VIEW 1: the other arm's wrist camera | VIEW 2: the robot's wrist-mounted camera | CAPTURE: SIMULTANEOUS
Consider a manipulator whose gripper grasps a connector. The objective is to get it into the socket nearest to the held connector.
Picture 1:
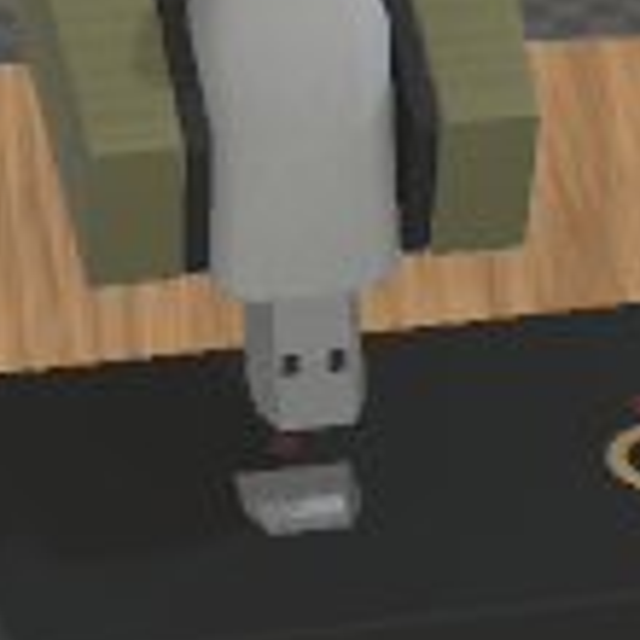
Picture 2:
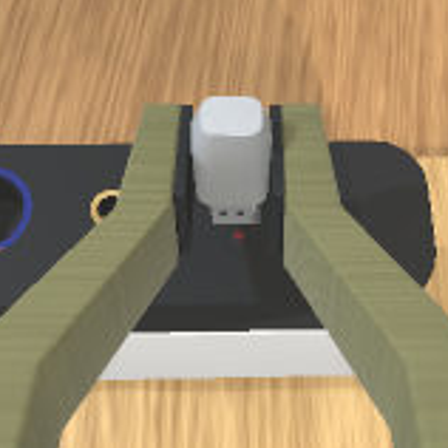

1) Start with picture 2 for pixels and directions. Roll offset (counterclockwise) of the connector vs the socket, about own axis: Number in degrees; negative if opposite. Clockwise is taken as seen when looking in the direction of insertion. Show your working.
Across its tip, its midline runs from [212, 208] to [251, 208]
Matched to the socket, that would run from [212, 208] to [251, 207]
So it's rolled about 1° clockwise
Answer: -1
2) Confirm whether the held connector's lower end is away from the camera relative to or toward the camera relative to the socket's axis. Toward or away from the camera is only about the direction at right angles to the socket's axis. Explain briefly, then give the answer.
Picture 2: tip at [232, 208], socket at [238, 206]
Picture 1: tip at [309, 402], socket at [302, 498]
Let g be the gap along the axis, d the offset away from picture 2's camera, and s the offset to the right in picture 2
s ≈ -1.4 mm
In picture 2 it looks -0.2 mm out along the axis: 0.4 g + 0.92 d + 0.01 s = -0.2
In picture 1 it looks 7.0 mm out along the axis: 0.83 g - 0.55 d - 0.11 s = 7.0
Solving: g = 6.3 mm, d = -2.9 mm
Answer: toward
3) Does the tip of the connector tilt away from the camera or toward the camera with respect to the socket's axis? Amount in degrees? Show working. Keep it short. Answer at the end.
If it were straight, the connector would be seen about 24° from end-on
It's seen about 23° from end-on
Its rear end leans 24 - 23 = 1° toward the camera, so its tip points away from the camera
Answer: 1° away
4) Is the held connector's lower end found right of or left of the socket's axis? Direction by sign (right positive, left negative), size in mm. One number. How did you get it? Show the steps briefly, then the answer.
Tip at [232, 208], socket at [238, 206]
Gap along the axis ≈ 6.3 mm
Pushed straight in, it lands at [232, 219]
Its miss has a component of 6.6 px left
Scale that way ≈ 4.62 px/mm
Offset = 6.6 / 4.62 = 1.4 mm
Answer: -1.4
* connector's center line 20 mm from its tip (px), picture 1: [296, 167]
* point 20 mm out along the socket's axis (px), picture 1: [292, 265]
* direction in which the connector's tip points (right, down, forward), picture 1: [0.09, 0.93, 0.36]
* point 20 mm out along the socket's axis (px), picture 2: [237, 165]
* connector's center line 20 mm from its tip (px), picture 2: [231, 165]
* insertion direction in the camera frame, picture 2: [-0.02, 0.44, 0.90]
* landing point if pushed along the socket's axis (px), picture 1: [312, 474]
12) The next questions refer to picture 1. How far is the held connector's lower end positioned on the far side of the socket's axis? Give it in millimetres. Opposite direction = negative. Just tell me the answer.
3.2
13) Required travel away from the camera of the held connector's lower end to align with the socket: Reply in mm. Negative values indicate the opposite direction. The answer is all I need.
-3.2
